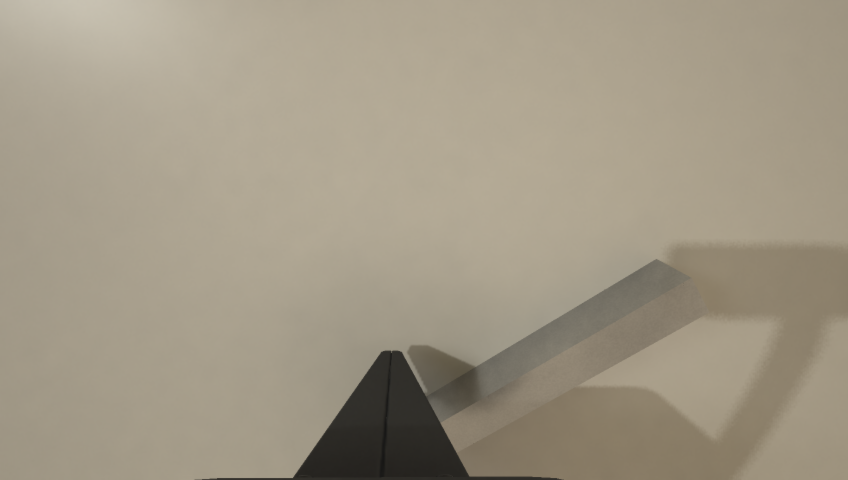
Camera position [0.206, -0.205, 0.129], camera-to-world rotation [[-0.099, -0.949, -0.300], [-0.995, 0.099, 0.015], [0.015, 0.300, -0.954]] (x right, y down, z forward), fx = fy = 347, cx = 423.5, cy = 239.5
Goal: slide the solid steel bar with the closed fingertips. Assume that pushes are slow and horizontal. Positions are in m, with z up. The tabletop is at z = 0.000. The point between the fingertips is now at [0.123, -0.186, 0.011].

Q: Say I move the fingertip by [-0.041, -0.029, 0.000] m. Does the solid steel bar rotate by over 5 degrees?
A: Yes.
